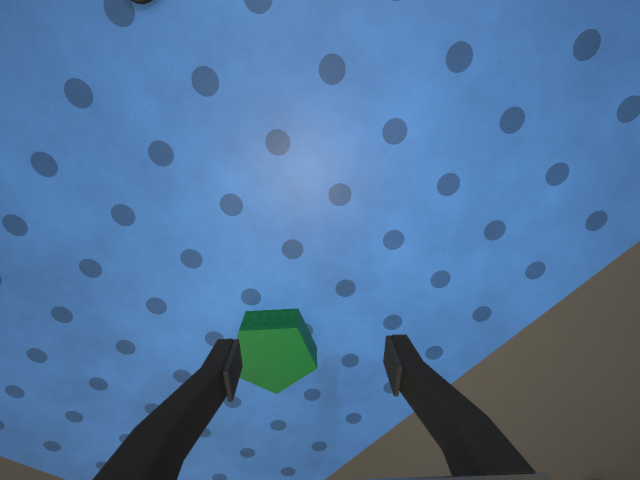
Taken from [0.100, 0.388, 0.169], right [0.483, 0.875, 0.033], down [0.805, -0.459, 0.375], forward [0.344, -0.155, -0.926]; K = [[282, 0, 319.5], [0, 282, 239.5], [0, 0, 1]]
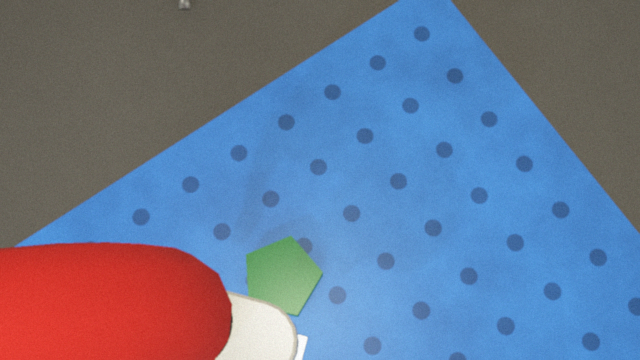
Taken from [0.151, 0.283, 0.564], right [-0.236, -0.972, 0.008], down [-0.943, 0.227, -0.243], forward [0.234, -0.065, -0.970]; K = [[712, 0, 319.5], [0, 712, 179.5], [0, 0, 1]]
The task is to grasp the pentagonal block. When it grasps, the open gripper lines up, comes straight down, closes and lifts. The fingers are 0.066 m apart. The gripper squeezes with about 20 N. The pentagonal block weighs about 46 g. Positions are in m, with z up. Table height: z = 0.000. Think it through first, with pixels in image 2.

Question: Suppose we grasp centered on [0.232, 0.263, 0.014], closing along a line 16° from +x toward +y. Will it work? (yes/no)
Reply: Open fingertips: [293, 212] and [335, 285]
Their height above the table: 0.014 m
Way in: clear.
The fingers overlap it by 0.007 m from their tips.
They only catch its edge, so the first finger pushes it aside.
Answer: no
